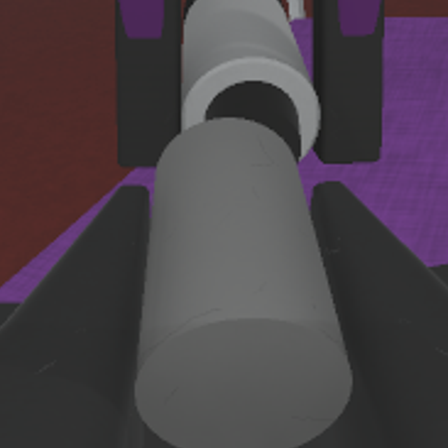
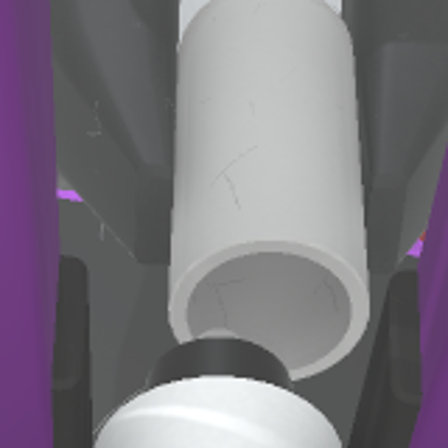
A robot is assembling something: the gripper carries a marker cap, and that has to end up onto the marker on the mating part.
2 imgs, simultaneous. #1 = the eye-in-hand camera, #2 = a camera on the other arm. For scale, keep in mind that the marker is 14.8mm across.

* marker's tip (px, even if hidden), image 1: (259, 171)
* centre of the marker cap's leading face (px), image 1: (226, 180)
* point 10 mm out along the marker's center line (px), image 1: (265, 211)
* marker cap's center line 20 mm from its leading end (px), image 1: (234, 270)
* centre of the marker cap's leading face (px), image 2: (268, 315)
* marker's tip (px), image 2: (218, 346)
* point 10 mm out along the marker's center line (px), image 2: (219, 274)
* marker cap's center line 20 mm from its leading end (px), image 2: (266, 175)
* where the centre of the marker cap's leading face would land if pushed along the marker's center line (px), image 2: (269, 341)
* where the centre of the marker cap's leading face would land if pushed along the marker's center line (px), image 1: (225, 166)
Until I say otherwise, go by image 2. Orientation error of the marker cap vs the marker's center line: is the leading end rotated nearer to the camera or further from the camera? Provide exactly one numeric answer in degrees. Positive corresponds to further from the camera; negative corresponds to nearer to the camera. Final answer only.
+2
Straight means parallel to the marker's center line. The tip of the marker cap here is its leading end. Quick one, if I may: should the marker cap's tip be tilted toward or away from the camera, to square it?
Toward
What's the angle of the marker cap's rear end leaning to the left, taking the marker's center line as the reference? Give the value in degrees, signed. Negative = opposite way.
0
